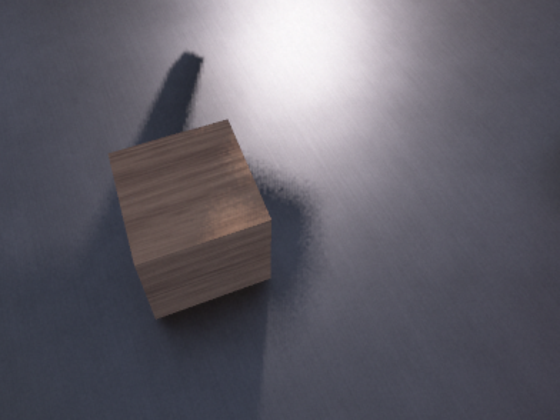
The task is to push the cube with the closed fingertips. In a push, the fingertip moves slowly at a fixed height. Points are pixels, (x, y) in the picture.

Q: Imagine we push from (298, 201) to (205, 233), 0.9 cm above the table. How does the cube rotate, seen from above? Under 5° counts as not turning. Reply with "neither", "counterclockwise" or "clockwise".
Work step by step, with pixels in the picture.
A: In the picture, it goes mostly left.
The center of mass is at (192, 218). Projected to the push's height, it's at (195, 236).
The push's line passes through the center of mass.
Pushing left, through the center of mass, slides it with almost no turn.
Answer: neither
